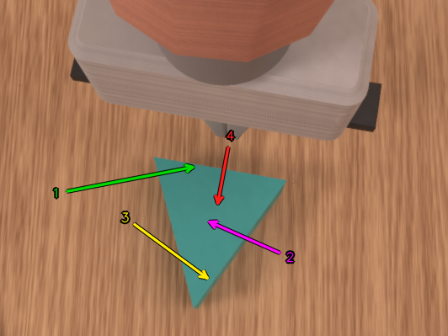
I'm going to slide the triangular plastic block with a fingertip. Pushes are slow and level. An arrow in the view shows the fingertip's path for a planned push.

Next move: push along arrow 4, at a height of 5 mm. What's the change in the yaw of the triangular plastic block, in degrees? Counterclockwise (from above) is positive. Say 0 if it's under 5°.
0

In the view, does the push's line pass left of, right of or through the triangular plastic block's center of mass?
Through it

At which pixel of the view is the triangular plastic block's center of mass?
[212, 219]

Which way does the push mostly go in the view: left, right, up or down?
down

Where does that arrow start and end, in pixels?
From [228, 147] to [217, 203]
